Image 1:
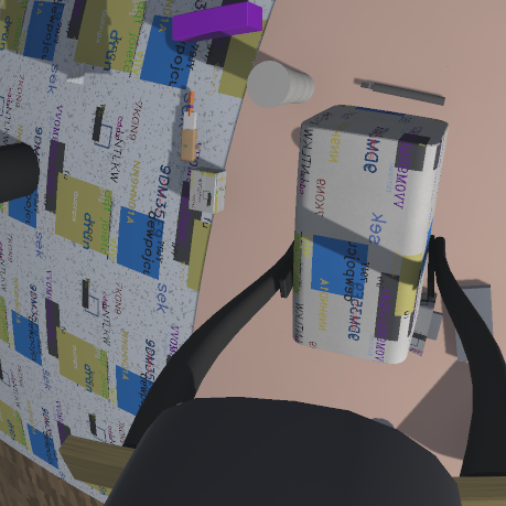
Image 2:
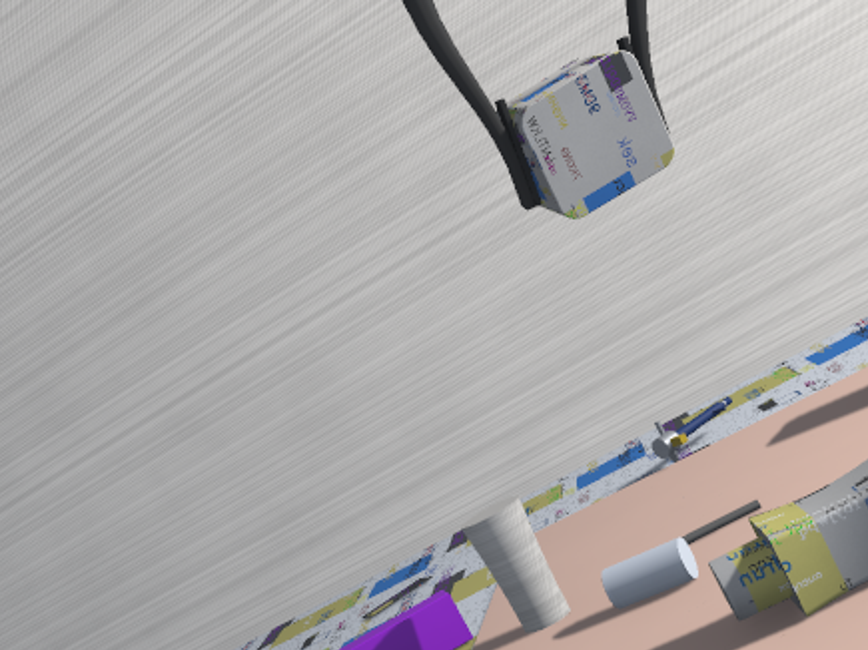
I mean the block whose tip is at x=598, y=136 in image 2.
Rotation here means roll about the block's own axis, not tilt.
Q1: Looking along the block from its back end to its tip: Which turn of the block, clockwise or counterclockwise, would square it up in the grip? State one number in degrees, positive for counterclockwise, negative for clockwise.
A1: +6
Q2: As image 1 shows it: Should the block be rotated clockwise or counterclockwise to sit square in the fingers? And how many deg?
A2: counterclockwise, 6 degrees
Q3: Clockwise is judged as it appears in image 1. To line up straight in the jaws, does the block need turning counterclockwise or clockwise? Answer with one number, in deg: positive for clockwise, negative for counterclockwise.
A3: -6
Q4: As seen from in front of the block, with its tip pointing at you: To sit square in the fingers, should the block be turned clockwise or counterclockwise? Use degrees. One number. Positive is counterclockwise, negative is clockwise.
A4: -6
